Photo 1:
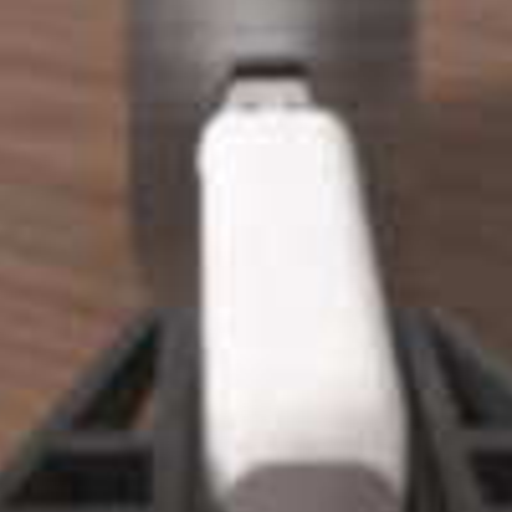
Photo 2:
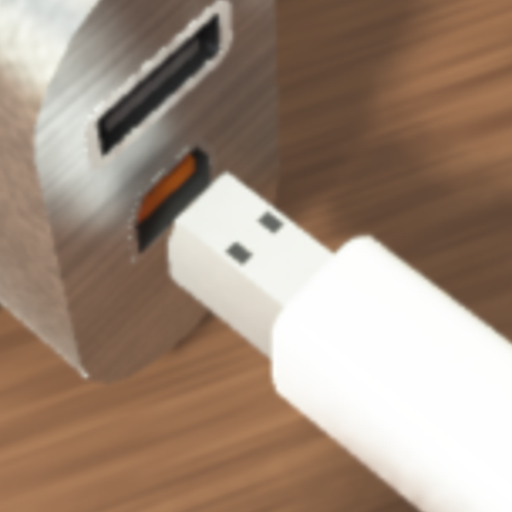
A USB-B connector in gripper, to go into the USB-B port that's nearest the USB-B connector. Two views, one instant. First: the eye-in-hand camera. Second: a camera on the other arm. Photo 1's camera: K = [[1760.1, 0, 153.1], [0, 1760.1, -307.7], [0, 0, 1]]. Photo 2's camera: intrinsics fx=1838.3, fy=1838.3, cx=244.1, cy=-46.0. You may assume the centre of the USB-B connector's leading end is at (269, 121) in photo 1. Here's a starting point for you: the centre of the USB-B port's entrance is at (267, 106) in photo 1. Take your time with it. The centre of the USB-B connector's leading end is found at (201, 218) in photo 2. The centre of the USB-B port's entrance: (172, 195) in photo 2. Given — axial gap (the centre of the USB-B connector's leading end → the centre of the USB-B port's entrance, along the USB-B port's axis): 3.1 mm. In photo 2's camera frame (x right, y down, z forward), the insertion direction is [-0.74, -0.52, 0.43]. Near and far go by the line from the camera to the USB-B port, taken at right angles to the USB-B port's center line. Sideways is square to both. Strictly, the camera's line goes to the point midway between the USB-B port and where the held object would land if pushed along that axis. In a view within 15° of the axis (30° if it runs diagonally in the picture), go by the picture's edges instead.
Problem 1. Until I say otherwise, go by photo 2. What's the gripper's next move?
It's lined up and straight, so guide it straight in.
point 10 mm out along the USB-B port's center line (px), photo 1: (273, 159)
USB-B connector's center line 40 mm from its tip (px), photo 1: (298, 409)
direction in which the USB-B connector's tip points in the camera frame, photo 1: [0.02, -0.19, 0.98]
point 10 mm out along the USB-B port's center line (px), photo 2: (267, 270)
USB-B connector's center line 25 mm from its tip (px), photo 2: (454, 419)
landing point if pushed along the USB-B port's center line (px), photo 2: (172, 195)
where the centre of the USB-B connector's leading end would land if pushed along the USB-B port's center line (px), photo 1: (267, 105)
